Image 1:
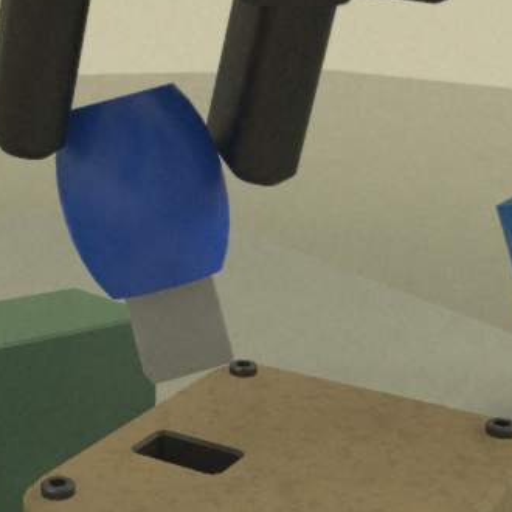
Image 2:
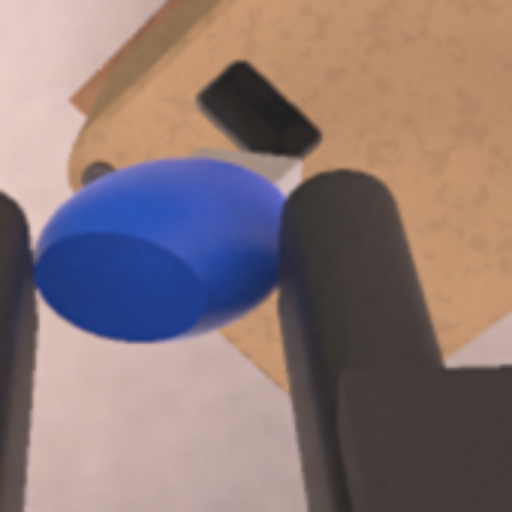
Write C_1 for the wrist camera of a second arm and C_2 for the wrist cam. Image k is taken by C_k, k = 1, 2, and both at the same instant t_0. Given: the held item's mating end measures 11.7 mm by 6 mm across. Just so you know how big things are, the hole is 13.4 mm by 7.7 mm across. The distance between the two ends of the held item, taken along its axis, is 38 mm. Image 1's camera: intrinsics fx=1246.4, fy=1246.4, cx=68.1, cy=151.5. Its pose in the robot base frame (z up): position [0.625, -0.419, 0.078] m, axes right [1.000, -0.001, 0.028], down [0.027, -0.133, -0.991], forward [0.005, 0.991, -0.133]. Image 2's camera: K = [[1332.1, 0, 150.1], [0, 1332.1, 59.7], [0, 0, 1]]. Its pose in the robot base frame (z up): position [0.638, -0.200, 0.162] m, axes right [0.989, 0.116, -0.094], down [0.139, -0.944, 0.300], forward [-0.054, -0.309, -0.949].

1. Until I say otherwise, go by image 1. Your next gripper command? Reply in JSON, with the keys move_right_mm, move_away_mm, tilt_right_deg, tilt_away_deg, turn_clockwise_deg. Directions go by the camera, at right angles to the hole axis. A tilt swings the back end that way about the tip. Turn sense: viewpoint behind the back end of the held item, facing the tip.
{"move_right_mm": -0.4, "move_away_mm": 1.5, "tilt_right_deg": 14, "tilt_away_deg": -9, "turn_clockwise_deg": 44}
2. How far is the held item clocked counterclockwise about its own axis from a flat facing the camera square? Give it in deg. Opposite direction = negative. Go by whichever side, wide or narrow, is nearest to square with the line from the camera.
8.4
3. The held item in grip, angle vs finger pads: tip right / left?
right
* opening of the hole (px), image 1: [187, 451]
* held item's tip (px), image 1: [189, 369]
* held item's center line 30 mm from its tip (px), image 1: [133, 154]
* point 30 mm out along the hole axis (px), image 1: [185, 242]
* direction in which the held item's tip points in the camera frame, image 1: [0.26, 0.97, 0.03]
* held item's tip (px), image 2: [249, 178]
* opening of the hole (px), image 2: [258, 119]
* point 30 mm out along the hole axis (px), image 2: [233, 243]
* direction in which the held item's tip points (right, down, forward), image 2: [0.36, -0.16, 0.92]
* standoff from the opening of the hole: 0.0126 m
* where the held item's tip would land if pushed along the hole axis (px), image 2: [259, 131]
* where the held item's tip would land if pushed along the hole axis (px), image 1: [190, 456]
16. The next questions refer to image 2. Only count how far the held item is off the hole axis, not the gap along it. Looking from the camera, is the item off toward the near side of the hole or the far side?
Far side
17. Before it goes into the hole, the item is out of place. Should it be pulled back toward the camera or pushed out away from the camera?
Pulled back
